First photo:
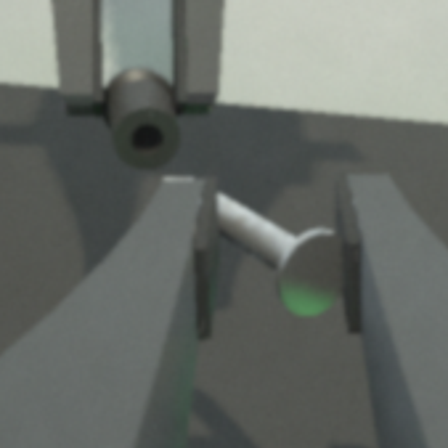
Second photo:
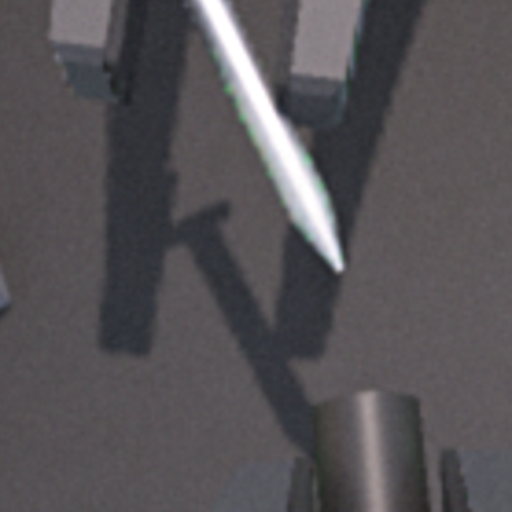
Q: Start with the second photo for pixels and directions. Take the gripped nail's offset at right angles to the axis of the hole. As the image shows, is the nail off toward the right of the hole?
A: No
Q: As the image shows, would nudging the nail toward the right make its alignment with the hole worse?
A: No
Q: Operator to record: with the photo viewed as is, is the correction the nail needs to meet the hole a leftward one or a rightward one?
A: Rightward
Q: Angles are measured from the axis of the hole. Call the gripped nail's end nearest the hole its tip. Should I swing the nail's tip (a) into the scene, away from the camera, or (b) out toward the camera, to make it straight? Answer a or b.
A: b
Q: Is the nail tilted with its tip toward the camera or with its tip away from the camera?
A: It's tilted 6° with its tip away from the camera.
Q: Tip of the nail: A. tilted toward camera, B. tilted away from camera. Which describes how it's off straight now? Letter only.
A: B
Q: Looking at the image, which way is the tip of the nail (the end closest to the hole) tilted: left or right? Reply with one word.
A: right
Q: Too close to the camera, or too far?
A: Too far.
